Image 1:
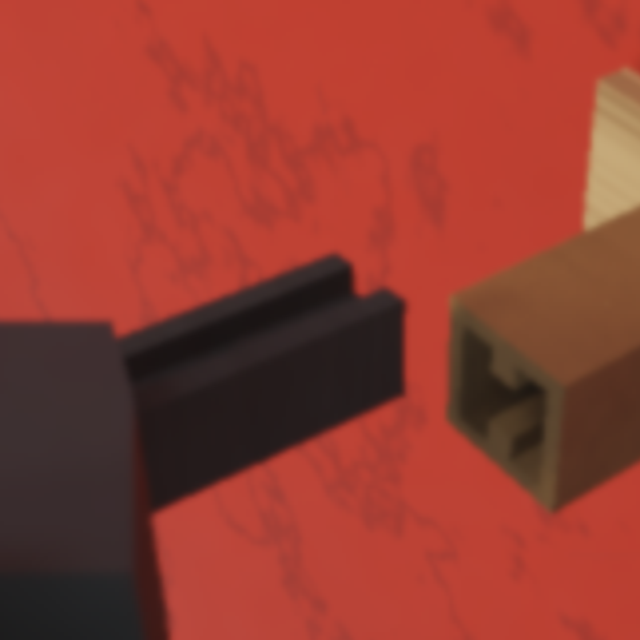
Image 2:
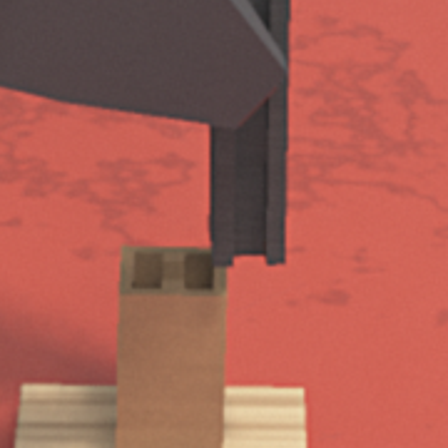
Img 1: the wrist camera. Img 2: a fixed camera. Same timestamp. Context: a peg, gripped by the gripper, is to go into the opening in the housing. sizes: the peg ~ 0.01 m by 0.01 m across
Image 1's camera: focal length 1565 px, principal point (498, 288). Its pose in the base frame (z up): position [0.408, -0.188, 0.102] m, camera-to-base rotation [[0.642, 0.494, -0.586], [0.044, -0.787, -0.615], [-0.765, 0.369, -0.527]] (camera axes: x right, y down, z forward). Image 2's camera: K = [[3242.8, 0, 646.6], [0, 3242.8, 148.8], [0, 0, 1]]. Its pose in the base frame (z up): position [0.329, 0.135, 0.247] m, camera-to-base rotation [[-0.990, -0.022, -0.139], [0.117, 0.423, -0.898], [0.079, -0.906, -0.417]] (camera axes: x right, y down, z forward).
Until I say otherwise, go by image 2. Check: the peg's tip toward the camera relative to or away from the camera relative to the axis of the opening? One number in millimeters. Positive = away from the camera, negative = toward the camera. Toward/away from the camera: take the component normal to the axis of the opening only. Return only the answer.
-6
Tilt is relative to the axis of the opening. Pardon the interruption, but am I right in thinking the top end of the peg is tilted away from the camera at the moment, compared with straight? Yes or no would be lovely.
No
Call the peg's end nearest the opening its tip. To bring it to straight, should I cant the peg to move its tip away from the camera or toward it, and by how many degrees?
Tip toward the camera, 3°
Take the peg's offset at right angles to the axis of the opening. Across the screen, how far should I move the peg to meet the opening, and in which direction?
10 mm to the left
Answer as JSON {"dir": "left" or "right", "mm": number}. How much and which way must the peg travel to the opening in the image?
{"dir": "left", "mm": 10}
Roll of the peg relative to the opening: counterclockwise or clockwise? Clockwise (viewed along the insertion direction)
Counterclockwise
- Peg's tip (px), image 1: (370, 323)
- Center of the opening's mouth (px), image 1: (501, 405)
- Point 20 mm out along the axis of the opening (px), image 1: (314, 504)
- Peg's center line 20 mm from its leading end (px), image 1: (172, 408)
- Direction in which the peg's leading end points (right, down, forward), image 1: [0.75, -0.33, 0.57]
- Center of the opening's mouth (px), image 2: (173, 270)
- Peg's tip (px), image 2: (246, 248)
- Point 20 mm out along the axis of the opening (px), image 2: (176, 143)
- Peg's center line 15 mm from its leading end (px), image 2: (248, 155)
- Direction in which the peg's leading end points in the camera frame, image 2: [-0.07, 0.88, 0.47]
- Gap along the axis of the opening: 7 mm
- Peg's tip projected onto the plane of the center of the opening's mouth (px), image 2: (245, 291)
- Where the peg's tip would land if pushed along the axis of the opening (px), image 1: (431, 294)
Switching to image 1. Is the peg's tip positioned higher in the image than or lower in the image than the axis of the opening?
Higher
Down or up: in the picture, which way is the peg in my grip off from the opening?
up
